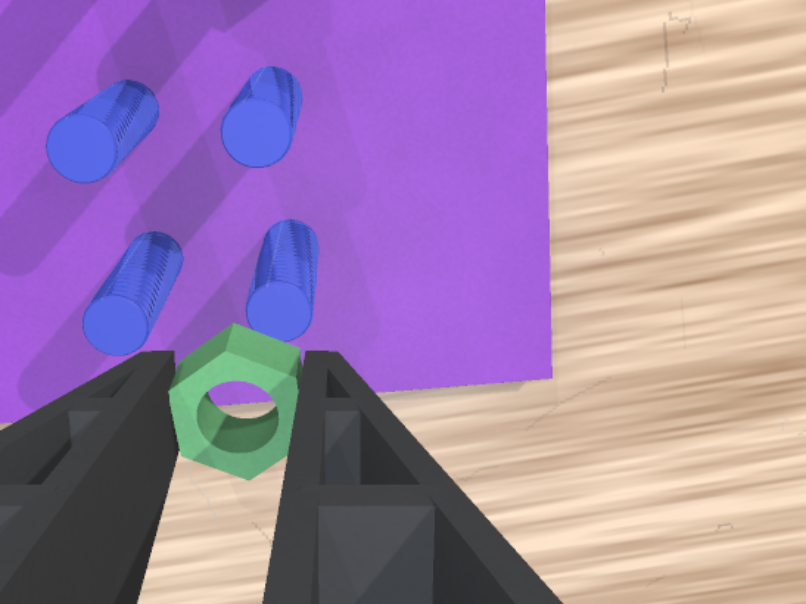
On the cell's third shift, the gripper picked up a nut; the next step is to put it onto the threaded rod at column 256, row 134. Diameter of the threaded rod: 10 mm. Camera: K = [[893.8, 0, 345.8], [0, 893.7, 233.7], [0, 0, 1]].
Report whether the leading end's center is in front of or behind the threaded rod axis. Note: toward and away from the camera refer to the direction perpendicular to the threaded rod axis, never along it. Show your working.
Leading end at (245, 384), threaded rod at (256, 134)
Gap along the axis ≈ 11.4 mm
Pushed straight on, it lands at (253, 347)
Its miss has a component of 204.9 px away from the viewer
Scale that way ≈ 6.71 px/mm
Offset = 204.9 / 6.71 = 30.5 mm
So: Behind
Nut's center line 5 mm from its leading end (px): (240, 403)
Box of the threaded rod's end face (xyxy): [220, 98, 291, 168]
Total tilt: 0°
